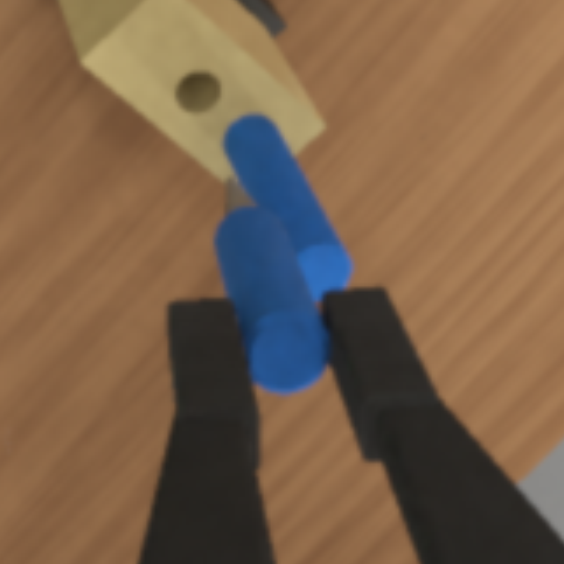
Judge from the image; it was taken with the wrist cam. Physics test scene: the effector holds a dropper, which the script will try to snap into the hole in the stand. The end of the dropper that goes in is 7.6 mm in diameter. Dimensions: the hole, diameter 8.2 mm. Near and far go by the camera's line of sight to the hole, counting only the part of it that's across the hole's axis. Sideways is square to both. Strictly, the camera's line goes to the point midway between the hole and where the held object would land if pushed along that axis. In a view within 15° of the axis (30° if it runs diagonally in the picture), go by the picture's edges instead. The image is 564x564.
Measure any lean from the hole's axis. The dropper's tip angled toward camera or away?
away
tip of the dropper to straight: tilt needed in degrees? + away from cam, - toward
-17.0°
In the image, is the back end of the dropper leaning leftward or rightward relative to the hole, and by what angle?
Leftward, 1.8°
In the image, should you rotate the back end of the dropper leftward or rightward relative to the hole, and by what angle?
Rightward, 1.8°
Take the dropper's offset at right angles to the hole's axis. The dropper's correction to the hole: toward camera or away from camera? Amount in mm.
Toward camera, 5.3 mm.
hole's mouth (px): x=198, y=92
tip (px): x=230, y=180
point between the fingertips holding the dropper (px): x=277, y=322
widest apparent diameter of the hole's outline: 47 px
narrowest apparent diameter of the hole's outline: 41 px
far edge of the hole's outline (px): x=207, y=110
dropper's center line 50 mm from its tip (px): x=262, y=277
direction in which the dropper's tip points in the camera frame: [0.00, -0.30, 0.95]
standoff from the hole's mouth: 21.9 mm
